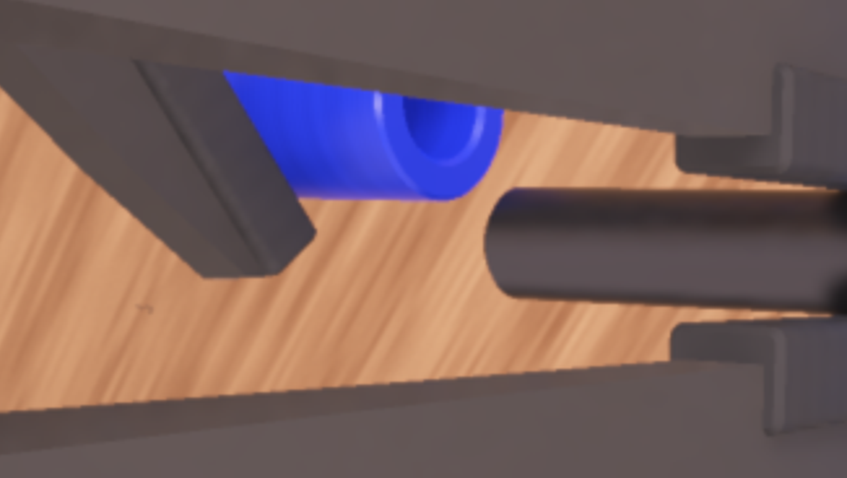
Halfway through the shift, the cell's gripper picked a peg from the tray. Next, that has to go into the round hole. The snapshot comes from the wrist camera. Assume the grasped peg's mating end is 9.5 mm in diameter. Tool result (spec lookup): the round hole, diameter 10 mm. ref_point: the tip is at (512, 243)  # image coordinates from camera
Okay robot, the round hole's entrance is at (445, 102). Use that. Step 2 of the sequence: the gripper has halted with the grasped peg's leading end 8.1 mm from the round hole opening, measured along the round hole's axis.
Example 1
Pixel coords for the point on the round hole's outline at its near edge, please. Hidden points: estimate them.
(407, 100)

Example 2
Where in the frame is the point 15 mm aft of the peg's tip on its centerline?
(663, 247)

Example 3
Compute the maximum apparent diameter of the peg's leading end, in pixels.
92

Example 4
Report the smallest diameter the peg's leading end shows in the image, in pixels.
56

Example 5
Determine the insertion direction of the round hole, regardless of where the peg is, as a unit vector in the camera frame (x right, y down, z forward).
[-0.89, -0.05, 0.45]

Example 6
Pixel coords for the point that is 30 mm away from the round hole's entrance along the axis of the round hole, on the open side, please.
(747, 97)

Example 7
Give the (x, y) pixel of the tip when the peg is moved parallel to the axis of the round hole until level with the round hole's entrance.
(436, 240)

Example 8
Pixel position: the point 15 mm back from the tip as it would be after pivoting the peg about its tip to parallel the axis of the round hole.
(663, 247)

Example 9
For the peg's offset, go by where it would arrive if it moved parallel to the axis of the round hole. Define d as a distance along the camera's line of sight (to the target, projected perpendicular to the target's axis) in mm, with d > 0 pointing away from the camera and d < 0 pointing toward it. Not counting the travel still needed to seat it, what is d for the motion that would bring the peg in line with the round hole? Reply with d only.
2

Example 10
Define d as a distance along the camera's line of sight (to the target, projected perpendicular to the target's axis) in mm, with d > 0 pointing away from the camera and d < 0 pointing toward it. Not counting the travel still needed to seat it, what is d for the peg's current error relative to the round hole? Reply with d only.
-2

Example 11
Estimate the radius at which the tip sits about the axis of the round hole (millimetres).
12
